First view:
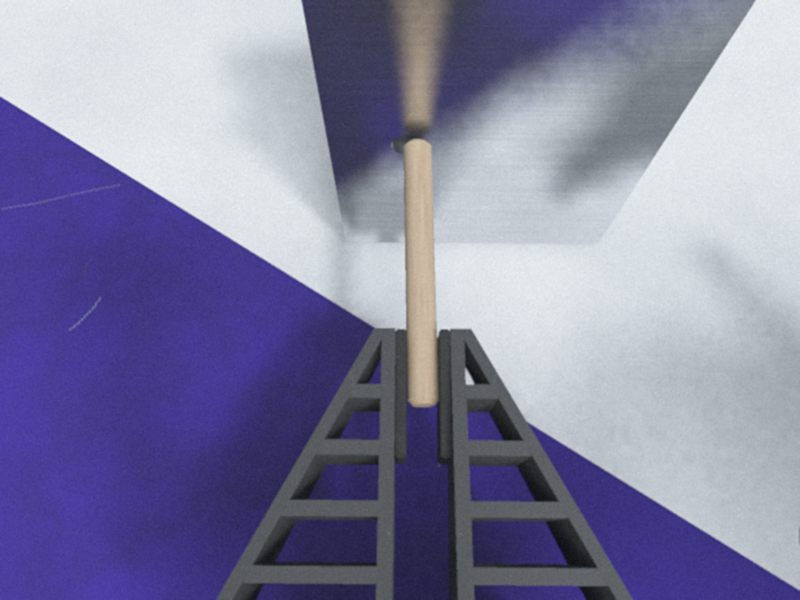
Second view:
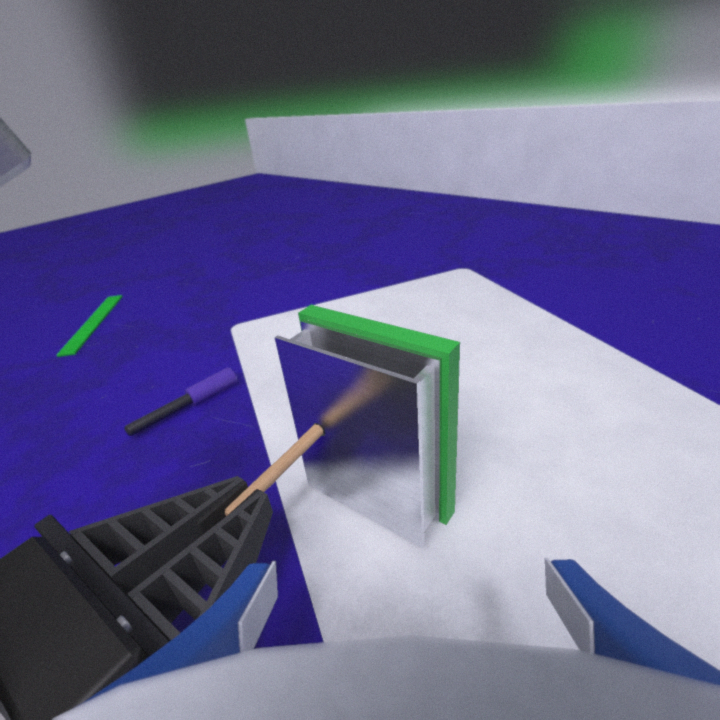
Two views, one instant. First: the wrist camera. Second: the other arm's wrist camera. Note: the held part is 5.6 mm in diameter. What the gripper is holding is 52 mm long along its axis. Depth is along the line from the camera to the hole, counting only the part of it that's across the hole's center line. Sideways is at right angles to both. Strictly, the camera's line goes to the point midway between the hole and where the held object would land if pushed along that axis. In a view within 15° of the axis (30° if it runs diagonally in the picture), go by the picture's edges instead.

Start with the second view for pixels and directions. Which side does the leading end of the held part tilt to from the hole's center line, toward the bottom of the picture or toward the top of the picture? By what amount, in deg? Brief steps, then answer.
Leading end at (319, 428)
30 mm back along its center line: (271, 474)
If it were straight, that would be at (270, 472)
The difference has a component of 2.6 px toward the bottom of the picture
At about 2.53 px/mm, that's 2.6 / 2.53 = 1.0 mm
Its back end leans asin(1.0 / 30) = 2° that way, so its leading end points toward the top of the picture
Final answer: 2 degrees up

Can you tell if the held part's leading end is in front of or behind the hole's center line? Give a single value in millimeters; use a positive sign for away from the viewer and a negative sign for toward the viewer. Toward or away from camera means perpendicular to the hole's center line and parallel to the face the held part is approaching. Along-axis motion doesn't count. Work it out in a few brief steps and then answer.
The second view: leading end at (319, 428), hole at (319, 429)
The first view: leading end at (417, 144), hole at (408, 145)
Let g be the gap along the axis, d the offset away from the second view's camera, and s the offset downward in the second view
s ≈ -0.3 mm
In the second view it looks -0.4 mm out along the axis: 0.86 g + 0.51 d = -0.4
In the first view it looks 1.7 mm across the axis (right is positive): -0.66 d + 0.75 s = 1.7
Solving: g = 1.3 mm, d = -2.9 mm
Final answer: -2.9
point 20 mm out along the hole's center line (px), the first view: (408, 233)
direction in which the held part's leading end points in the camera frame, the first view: [-0.01, -0.95, 0.32]
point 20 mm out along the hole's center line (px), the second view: (288, 457)
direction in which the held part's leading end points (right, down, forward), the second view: [0.57, -0.51, 0.64]
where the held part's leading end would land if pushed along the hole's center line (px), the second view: (321, 426)
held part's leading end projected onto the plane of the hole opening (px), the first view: (417, 138)
